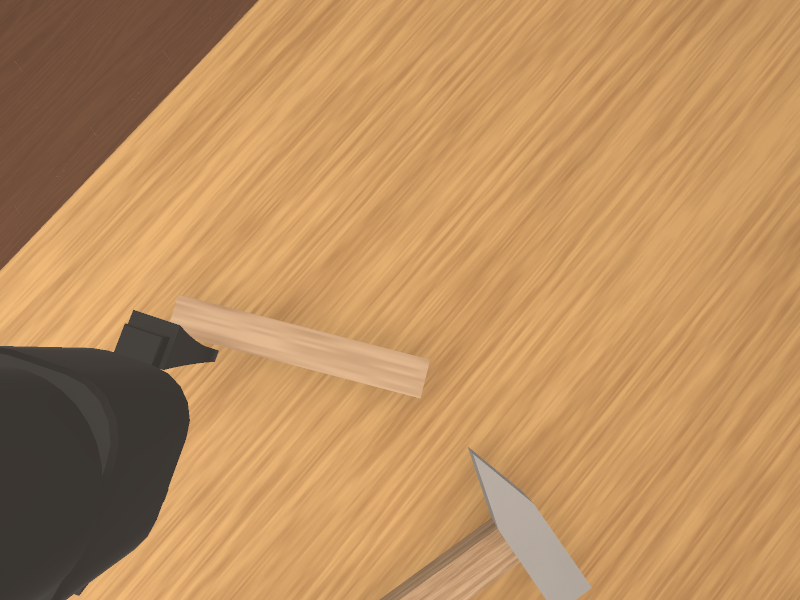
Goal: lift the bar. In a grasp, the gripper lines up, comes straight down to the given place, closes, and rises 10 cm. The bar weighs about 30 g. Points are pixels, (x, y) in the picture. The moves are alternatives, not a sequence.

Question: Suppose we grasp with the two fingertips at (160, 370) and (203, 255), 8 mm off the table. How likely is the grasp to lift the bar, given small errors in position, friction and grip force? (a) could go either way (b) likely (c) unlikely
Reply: b

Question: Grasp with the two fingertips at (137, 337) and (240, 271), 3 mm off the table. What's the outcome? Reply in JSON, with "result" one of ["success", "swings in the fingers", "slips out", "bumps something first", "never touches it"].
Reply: {"result": "slips out"}

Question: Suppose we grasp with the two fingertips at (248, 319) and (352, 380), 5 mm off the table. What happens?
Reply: A finger hits the bar on the way in.

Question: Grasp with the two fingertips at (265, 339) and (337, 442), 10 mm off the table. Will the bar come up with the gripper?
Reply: No

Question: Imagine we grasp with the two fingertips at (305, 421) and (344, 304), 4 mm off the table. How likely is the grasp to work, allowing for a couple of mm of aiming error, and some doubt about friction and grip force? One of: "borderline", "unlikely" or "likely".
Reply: likely

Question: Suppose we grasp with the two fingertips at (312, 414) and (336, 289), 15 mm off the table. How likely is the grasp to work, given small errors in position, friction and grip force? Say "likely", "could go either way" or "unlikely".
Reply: could go either way
